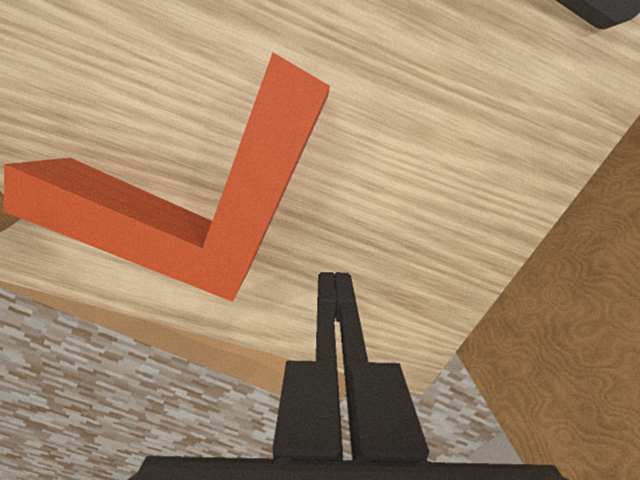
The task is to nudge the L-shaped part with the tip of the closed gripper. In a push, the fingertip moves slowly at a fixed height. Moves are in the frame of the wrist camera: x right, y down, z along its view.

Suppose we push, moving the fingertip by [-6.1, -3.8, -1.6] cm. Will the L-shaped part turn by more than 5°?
No
